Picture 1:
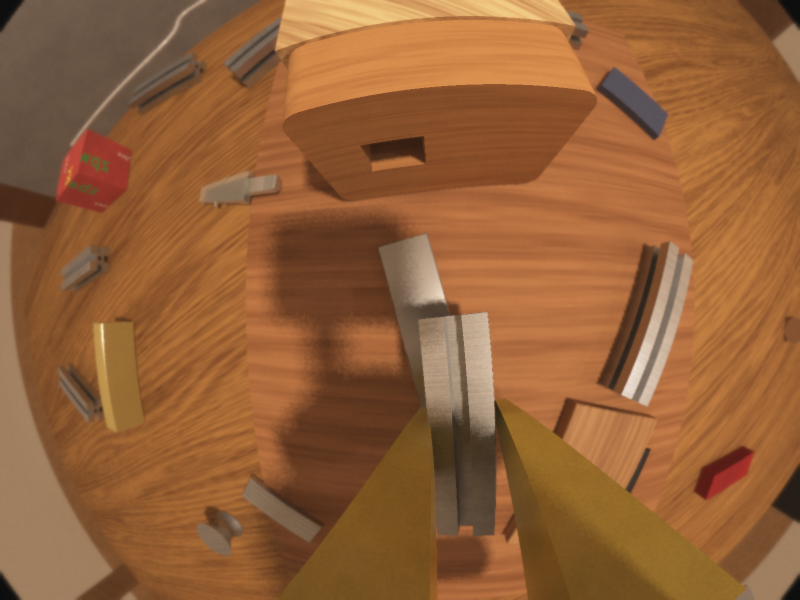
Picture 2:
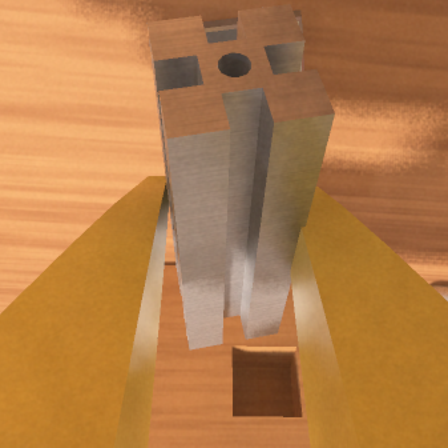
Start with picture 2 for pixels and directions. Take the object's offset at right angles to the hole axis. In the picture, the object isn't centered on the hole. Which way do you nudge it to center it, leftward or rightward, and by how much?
Rightward, 13.4 mm
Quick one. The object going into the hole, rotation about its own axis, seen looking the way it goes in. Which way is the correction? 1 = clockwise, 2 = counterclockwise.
1
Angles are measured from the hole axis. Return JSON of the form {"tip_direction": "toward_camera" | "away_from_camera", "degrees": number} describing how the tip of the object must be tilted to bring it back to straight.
{"tip_direction": "toward_camera", "degrees": 2}
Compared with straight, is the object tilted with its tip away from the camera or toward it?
It's tilted with its tip away from the camera.
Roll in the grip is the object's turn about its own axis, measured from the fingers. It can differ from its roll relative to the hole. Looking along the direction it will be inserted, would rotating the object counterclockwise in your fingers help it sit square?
No
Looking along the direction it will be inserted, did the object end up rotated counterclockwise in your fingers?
Yes
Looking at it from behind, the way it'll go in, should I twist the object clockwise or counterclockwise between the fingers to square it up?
clockwise
